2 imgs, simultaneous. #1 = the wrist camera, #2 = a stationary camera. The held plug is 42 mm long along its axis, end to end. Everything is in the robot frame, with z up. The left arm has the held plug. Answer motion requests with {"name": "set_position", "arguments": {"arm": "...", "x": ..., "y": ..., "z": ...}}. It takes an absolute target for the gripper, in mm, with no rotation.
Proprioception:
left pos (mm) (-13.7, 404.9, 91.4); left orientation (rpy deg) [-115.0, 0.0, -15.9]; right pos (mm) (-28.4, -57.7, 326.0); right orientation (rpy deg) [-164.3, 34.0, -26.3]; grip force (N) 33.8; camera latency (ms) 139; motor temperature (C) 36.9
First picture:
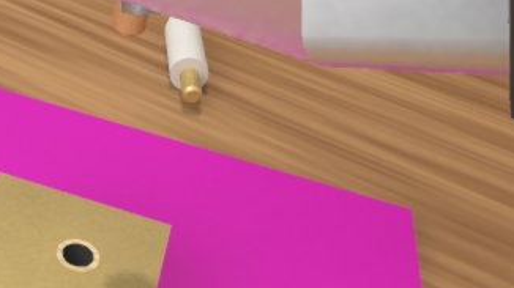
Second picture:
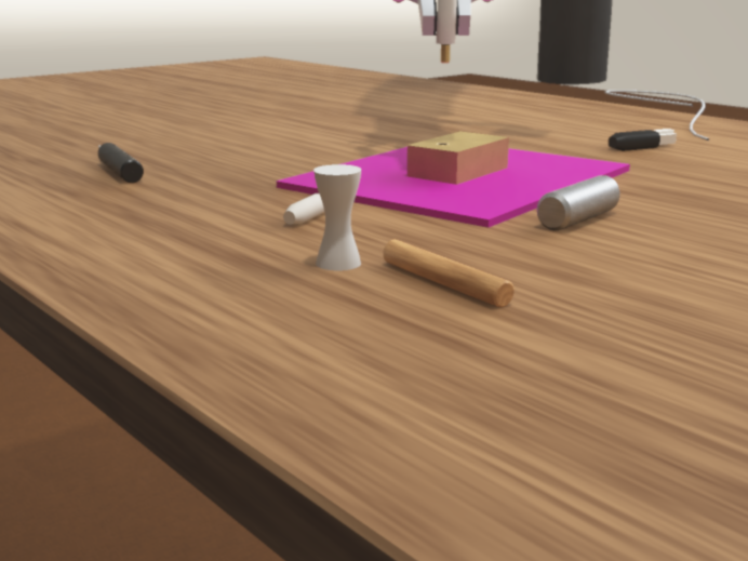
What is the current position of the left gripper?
(-13.7, 404.9, 91.4)
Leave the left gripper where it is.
{"name": "set_position", "arguments": {"arm": "left", "x": -13.7, "y": 404.9, "z": 91.4}}
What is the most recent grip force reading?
33.8 N
